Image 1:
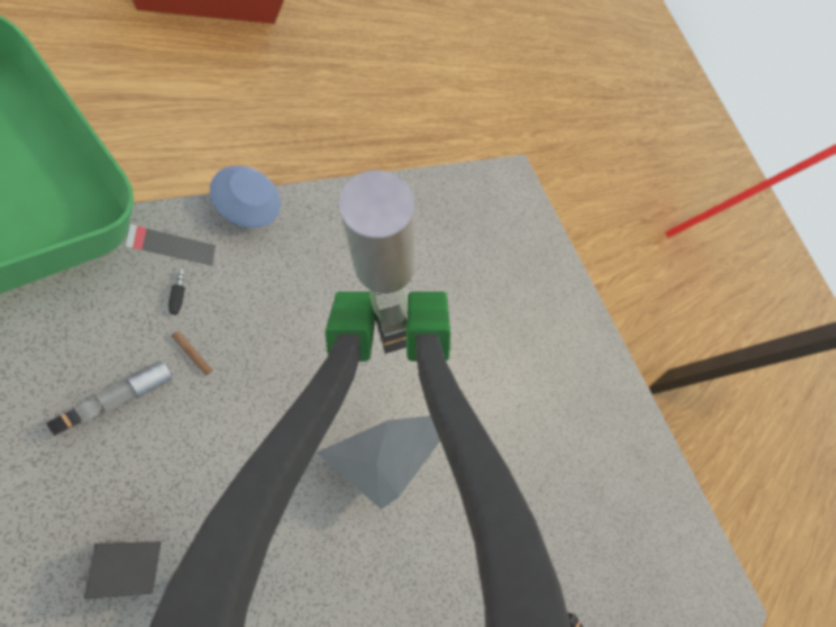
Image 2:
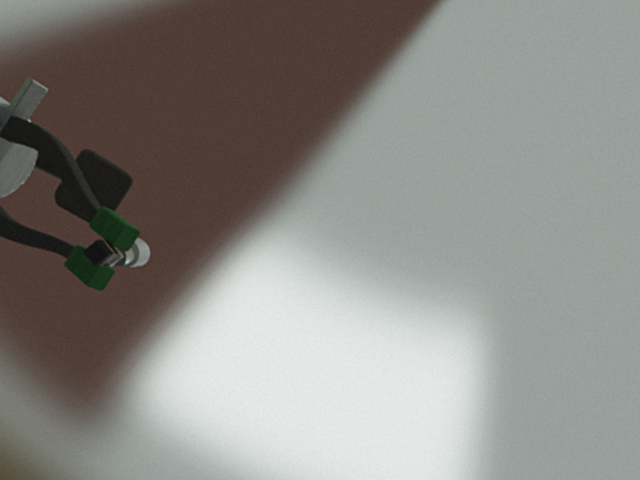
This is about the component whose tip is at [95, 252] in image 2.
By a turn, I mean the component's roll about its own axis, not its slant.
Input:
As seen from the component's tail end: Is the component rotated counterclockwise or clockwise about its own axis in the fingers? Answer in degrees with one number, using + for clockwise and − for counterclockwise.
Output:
-18
